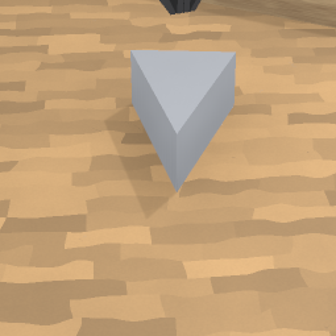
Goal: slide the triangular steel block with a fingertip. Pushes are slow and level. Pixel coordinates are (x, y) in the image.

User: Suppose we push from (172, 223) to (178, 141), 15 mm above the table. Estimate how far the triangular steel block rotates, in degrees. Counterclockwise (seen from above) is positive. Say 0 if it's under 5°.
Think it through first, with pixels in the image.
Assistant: In the image, it goes mostly up.
The center of mass is at (181, 103). Projected to the push's height, it's at (181, 97).
The push's line passes through the center of mass.
Pushing up, through the center of mass, slides it with almost no turn.
Answer: 0
